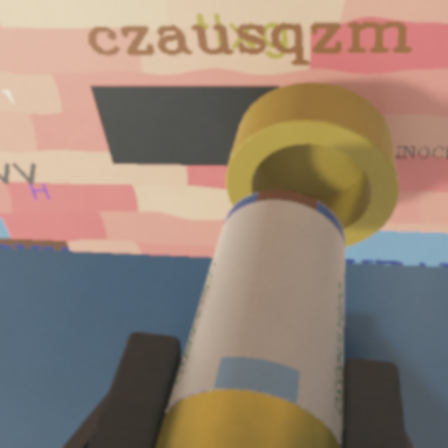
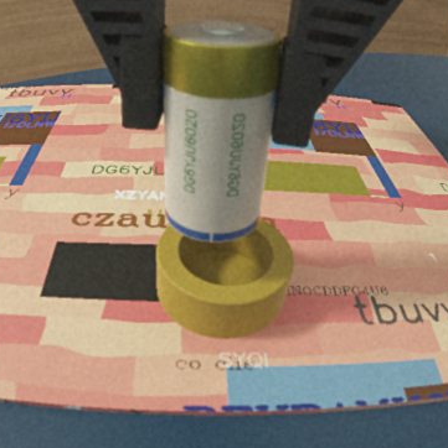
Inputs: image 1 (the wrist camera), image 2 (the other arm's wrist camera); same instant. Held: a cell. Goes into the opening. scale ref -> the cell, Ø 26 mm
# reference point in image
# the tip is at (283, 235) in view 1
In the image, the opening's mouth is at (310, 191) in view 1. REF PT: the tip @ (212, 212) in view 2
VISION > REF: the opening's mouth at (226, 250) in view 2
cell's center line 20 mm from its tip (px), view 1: (269, 323)
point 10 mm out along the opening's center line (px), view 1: (308, 224)
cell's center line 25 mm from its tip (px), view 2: (217, 130)
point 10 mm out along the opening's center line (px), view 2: (229, 224)
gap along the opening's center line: 14 mm
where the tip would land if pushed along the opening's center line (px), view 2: (209, 248)
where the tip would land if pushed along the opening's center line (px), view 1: (289, 189)
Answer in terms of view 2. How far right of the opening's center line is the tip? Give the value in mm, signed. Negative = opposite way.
-5
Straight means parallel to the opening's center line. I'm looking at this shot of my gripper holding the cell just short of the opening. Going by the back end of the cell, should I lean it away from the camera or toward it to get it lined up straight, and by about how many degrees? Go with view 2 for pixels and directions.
Toward the camera, 2°
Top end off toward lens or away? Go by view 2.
away
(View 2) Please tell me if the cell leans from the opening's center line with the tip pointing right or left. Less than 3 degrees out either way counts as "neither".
neither
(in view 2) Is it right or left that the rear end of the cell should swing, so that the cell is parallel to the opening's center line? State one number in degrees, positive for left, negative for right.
-1
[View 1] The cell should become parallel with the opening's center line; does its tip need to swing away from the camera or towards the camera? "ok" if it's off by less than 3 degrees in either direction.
ok
